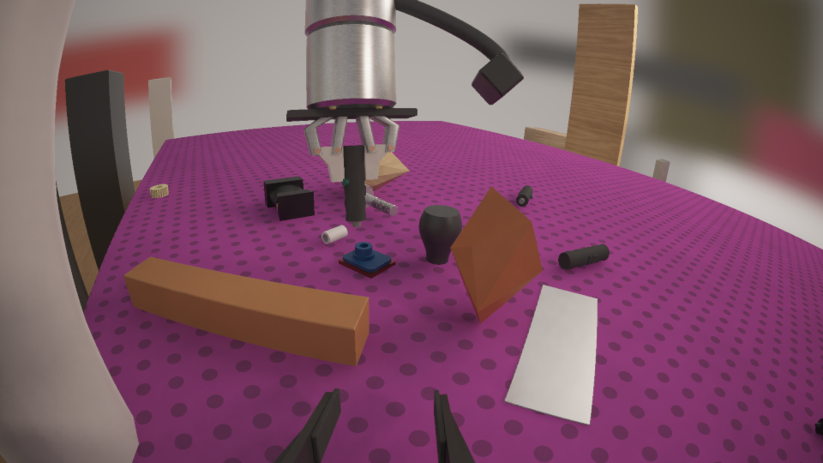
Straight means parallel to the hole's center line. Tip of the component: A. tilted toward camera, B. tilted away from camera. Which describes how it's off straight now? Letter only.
A
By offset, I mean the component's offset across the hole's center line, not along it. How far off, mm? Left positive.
5.6 mm
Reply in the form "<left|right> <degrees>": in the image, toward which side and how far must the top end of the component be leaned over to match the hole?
right 3
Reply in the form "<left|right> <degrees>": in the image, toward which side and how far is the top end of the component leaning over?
left 3
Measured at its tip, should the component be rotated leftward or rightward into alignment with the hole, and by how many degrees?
Leftward, 3°
